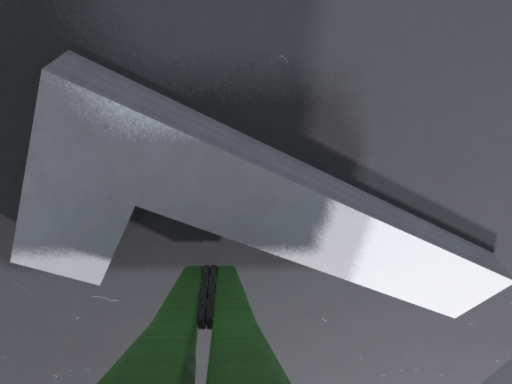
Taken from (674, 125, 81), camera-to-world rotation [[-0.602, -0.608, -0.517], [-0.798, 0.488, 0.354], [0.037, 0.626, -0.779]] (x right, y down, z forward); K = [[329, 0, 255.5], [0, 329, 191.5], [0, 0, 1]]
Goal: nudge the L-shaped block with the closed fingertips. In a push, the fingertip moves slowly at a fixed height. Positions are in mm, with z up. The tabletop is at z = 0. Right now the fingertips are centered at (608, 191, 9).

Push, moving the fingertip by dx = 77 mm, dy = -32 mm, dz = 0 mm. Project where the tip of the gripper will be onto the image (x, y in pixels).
(63, 7)

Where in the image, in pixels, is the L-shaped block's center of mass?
(266, 220)

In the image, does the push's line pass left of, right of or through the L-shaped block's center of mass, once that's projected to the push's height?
Left of it

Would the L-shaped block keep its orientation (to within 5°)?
No
